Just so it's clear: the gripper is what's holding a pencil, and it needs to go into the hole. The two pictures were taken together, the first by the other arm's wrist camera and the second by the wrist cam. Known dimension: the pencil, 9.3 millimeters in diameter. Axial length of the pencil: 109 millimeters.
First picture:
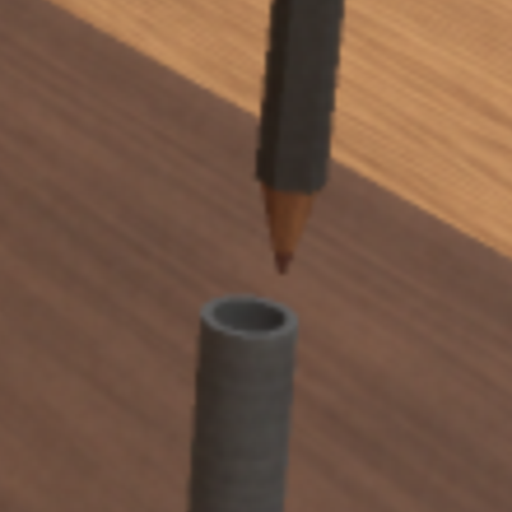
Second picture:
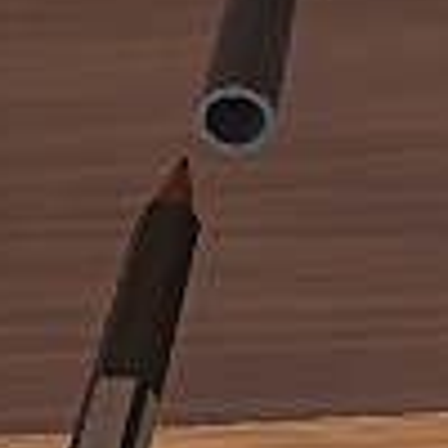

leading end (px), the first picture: (281, 272)
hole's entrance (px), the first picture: (249, 316)
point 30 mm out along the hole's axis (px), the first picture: (264, 105)
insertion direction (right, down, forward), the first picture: [-0.03, 0.98, 0.22]
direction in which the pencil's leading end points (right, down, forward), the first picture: [-0.06, 0.98, 0.21]
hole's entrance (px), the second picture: (235, 120)
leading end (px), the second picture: (185, 159)
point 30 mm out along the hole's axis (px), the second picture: (203, 263)
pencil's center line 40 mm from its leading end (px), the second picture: (124, 391)
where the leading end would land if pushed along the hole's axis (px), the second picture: (195, 121)
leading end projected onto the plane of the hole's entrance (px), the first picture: (276, 336)

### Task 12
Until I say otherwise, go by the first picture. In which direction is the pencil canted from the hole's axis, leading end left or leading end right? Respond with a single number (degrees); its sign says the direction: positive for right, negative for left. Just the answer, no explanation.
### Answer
-1

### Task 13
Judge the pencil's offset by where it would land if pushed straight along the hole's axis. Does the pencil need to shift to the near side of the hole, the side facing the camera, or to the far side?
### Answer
far

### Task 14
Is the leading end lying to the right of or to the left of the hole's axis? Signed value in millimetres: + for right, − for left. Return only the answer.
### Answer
3.8

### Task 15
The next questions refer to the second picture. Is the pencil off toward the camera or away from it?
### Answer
away

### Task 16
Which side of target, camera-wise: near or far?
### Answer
Far.

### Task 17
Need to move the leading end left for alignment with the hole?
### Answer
no
